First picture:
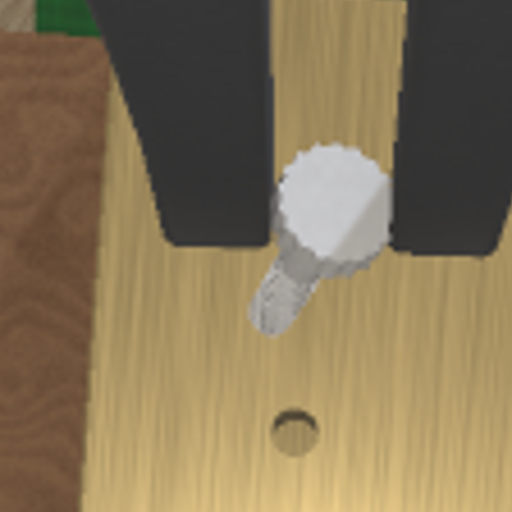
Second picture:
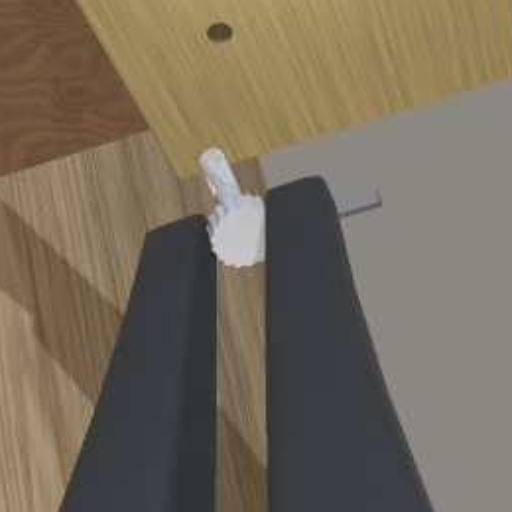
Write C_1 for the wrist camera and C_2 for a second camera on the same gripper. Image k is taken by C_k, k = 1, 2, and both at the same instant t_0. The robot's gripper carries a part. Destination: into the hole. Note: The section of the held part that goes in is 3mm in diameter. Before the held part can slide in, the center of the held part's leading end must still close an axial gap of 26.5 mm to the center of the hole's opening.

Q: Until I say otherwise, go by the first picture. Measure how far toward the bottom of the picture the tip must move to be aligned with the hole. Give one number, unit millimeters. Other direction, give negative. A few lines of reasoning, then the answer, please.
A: Tip at (270, 315), hole at (294, 432)
Gap along the axis ≈ 26.5 mm
Pushed straight in, it lands at (276, 396)
Its miss has a component of 36.4 px toward the top of the picture
Scale that way ≈ 13.07 px/mm
Offset = 36.4 / 13.07 = 2.8 mm
Answer: 2.8

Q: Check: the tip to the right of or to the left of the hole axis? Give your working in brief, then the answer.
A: Tip at (270, 315), hole at (294, 432)
Gap along the axis ≈ 26.5 mm
Pushed straight in, it lands at (276, 396)
Its miss has a component of 18.4 px to the left
Scale that way ≈ 12.87 px/mm
Offset = 18.4 / 12.87 = 1.4 mm
Answer: Left

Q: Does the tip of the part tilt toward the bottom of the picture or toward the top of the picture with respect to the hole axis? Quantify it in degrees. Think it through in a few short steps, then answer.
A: Tip at (270, 315)
10 mm back along its center line: (310, 248)
If it were straight, that would be at (267, 275)
The difference has a component of 29.3 px toward the top of the picture
At about 16.95 px/mm, that's 29.3 / 16.95 = 1.7 mm
Its rear end leans asin(1.7 / 10) = 10° that way, so its tip points toward the bottom of the picture
Answer: 10° down

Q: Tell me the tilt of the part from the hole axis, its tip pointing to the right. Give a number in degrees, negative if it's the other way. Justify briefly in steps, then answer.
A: Tip at (270, 315)
10 mm back along its center line: (310, 248)
If it were straight, that would be at (267, 275)
The difference has a component of 43.7 px to the right
At about 16.61 px/mm, that's 43.7 / 16.61 = 2.6 mm
Its rear end leans asin(2.6 / 10) = 15° that way, so its tip points to the left
Answer: -15

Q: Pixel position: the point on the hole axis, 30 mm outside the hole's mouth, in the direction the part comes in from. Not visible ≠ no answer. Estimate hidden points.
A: (291, 346)

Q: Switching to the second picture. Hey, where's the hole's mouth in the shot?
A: (219, 33)

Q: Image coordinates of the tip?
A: (211, 159)

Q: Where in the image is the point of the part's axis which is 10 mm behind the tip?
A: (231, 204)

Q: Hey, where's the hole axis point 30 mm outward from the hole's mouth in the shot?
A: (235, 191)

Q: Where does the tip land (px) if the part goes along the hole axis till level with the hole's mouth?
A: (202, 22)

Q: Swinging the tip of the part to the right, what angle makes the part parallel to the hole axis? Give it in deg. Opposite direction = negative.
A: 10

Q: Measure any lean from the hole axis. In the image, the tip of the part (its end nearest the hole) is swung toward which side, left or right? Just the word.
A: left
